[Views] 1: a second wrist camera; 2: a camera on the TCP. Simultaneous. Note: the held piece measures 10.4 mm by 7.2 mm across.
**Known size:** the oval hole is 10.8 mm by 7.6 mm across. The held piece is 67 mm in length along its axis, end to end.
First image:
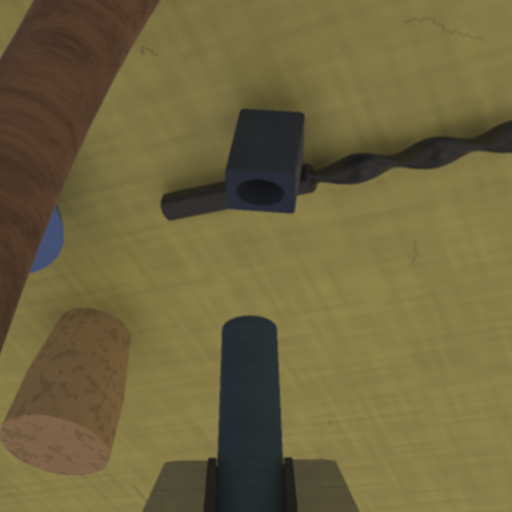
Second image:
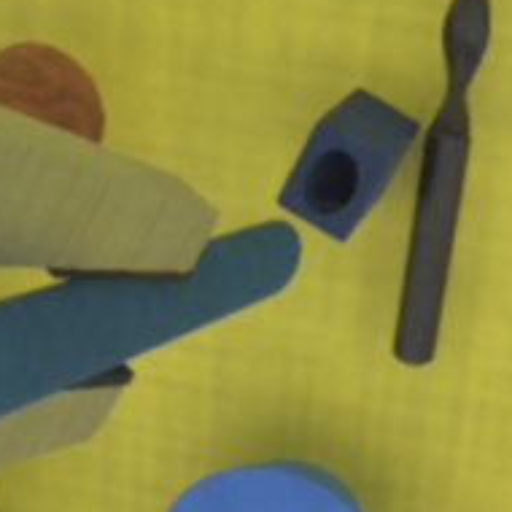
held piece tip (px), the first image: (249, 329)
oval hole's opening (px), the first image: (260, 192)
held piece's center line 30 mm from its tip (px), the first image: (250, 459)
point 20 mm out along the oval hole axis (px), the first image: (247, 258)
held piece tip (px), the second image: (268, 259)
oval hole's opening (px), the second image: (330, 182)
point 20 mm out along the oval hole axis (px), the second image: (288, 225)
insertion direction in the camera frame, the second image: [0.18, -0.36, 0.91]
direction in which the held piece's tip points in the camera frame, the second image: [0.24, -0.17, 0.96]
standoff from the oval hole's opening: 37 mm
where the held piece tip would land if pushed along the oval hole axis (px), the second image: (349, 174)
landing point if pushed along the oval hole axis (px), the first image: (272, 199)

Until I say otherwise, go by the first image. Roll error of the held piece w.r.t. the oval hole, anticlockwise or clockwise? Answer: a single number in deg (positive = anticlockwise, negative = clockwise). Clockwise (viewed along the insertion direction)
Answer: -1

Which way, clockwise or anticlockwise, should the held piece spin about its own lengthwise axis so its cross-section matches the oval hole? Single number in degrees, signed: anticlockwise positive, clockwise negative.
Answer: 1

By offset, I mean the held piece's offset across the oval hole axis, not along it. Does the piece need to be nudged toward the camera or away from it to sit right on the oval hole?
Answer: Toward it

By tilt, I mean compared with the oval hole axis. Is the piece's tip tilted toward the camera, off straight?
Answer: No.

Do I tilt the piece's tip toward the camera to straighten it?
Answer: Yes.

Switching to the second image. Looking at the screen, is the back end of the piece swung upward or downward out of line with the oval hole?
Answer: upward

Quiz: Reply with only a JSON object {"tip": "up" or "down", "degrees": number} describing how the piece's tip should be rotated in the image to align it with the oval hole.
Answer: {"tip": "up", "degrees": 11}
